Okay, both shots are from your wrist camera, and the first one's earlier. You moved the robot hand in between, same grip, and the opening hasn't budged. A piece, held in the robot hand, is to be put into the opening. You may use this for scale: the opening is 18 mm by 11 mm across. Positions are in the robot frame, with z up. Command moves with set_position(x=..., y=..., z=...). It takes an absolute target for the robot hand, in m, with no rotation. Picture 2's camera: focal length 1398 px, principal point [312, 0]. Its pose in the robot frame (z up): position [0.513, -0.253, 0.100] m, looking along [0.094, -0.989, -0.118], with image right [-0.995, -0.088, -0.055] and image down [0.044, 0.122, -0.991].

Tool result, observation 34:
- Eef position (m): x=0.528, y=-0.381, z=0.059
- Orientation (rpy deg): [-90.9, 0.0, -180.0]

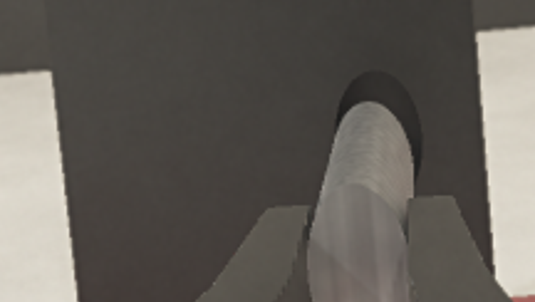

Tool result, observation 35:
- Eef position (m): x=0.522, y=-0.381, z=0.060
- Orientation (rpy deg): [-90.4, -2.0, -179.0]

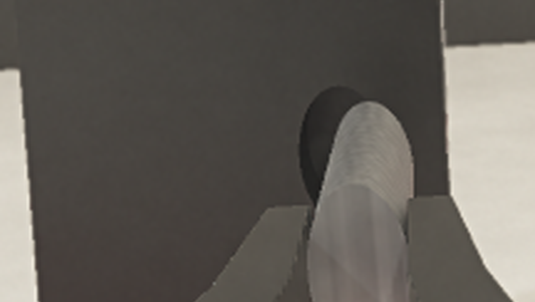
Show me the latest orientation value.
[-90.4, -2.0, -179.0]

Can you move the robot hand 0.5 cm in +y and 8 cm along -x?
set_position(x=0.442, y=-0.376, z=0.060)
